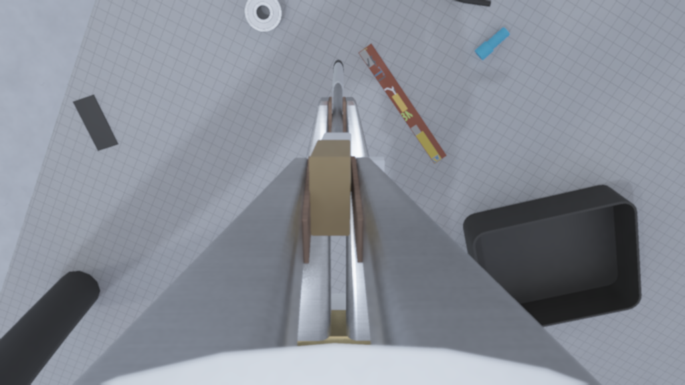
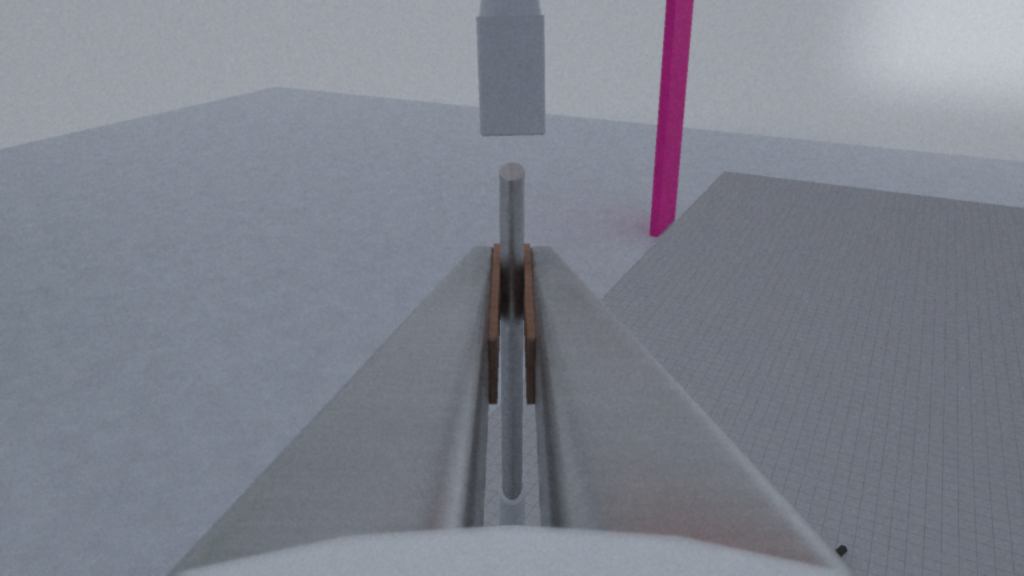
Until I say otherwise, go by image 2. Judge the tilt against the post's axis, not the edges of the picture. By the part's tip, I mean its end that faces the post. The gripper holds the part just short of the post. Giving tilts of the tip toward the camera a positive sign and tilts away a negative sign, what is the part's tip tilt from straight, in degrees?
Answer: +10°
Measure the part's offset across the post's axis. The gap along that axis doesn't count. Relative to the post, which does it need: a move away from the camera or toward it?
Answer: away
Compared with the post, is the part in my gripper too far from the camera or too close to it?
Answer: It's too close to the camera.
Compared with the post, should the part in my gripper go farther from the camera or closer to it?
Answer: It should go farther from the camera.
